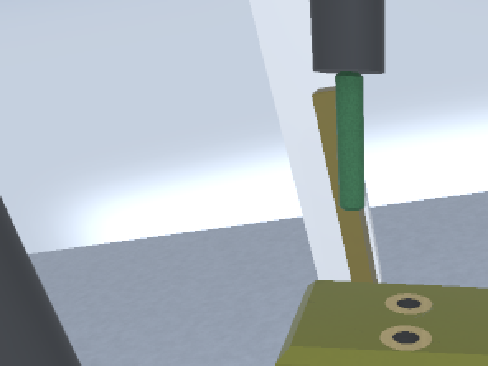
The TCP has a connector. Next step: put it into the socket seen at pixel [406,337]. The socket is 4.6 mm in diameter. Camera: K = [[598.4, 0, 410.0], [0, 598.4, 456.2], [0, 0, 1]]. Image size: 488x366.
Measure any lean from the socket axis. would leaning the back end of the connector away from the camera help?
no

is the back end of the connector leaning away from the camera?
yes

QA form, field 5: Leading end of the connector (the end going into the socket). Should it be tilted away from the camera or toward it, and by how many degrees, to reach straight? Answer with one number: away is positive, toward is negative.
9.4°

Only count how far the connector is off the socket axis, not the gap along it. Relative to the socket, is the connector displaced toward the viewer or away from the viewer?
Away from the viewer

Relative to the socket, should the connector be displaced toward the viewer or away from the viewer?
Toward the viewer

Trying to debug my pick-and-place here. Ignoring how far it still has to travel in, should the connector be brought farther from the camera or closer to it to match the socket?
Closer

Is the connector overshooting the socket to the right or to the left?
left

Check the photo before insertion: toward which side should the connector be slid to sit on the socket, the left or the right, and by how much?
The right, 9 mm

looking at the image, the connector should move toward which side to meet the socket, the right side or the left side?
the right side
